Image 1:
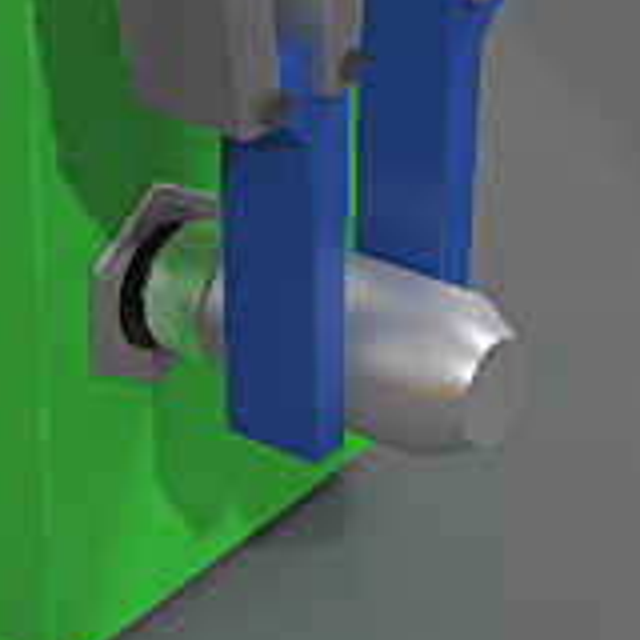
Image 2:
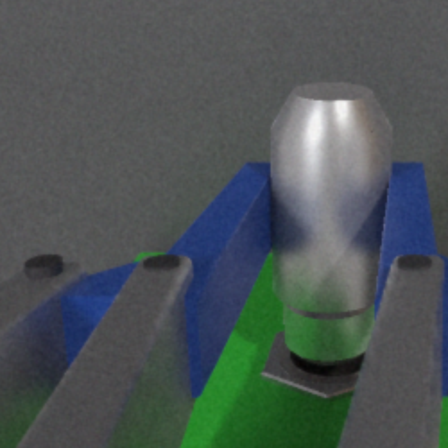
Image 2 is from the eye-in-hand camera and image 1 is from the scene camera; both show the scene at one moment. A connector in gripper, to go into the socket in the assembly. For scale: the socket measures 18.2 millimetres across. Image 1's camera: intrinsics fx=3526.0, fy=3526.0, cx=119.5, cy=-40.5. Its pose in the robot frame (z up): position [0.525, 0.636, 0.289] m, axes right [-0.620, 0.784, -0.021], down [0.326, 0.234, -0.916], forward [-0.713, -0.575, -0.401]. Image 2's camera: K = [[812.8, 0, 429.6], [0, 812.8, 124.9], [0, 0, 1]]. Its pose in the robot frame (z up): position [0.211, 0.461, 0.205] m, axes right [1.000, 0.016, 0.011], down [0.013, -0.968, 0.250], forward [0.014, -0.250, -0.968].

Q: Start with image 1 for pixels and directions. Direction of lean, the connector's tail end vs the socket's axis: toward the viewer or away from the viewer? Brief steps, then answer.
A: If it were straight, the connector would be seen about 57° from end-on
It's seen about 55° from end-on
Its tail end leans 57 - 55 = 2° toward the viewer, so its tip points away from the viewer
So: toward
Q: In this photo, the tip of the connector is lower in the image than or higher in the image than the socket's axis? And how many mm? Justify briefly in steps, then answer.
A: Tip at x=172, y=278, socket at x=159, y=285
Gap along the axis ≈ 1.5 mm
Pushed straight in, it lands at x=163, y=275
Its miss has a component of 10.4 px toward the top of the picture
Scale that way ≈ 7.4 px/mm
Offset = 10.4 / 7.4 = 1.4 mm
So: higher, 1.4 mm
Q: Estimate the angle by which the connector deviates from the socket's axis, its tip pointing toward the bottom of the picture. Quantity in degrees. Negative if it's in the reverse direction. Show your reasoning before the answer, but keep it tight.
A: Tip at x=172, y=278
50 mm back along its center line: x=477, y=386
If it were straight, that would be at x=483, y=390
The difference has a component of 2.7 px toward the top of the picture
At about 7.9 px/mm, that's 2.7 / 7.9 = 0.3 mm
Its tail end leans asin(0.3 / 50) = 0° that way
So: 0
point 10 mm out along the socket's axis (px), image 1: x=218, y=306
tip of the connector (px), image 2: x=330, y=348
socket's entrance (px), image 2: x=335, y=351
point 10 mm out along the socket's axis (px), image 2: x=334, y=306
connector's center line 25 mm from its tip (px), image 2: x=331, y=232
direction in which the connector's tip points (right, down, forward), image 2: [-0.04, 0.96, 0.28]
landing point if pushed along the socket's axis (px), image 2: x=330, y=354
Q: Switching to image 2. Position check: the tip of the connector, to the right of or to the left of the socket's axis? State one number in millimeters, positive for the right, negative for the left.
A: -1.1
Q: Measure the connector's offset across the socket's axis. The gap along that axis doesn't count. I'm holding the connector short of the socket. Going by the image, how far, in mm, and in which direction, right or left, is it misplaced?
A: 1.1 mm, left
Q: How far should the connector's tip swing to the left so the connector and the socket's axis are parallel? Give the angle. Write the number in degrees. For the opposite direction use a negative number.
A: -1
